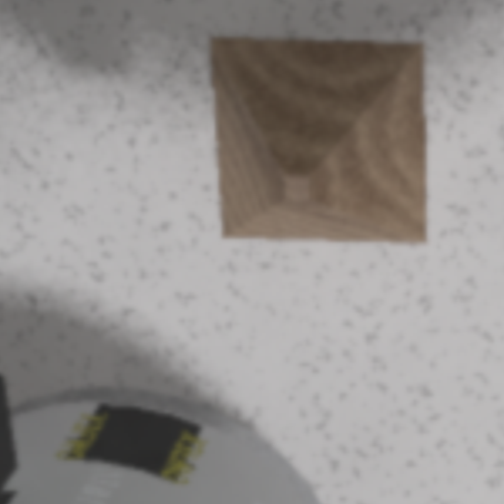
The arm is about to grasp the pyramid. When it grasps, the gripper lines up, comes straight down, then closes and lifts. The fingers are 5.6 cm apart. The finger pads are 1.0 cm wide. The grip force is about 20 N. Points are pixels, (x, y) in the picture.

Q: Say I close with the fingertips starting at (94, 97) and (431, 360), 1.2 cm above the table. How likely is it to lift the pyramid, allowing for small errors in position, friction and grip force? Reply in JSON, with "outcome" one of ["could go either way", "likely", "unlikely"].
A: {"outcome": "unlikely"}
